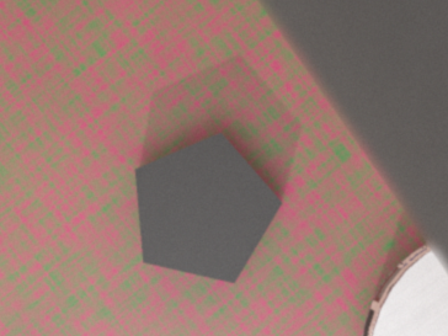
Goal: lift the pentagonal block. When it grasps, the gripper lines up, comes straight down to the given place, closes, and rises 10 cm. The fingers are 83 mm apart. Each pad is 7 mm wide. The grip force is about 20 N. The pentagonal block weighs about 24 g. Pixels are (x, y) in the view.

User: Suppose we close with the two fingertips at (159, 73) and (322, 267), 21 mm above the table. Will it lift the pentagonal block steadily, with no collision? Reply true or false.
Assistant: false
